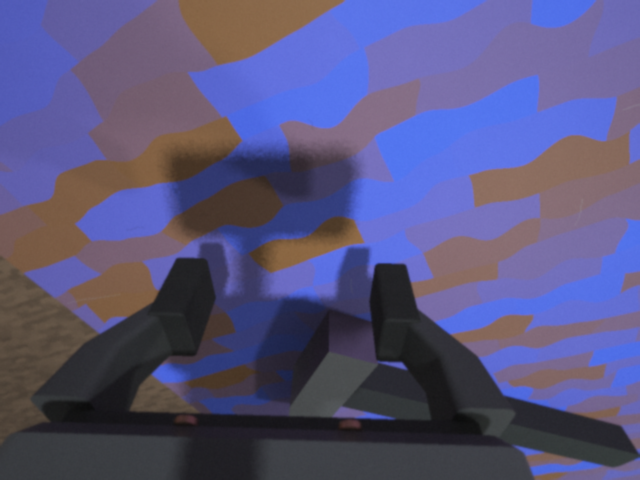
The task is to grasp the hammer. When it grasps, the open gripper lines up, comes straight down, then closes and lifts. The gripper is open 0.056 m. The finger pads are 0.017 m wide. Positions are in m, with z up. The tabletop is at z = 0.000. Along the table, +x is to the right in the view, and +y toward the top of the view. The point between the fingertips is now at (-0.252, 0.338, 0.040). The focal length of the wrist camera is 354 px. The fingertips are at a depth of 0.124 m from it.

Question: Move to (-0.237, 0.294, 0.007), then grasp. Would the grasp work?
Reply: No.
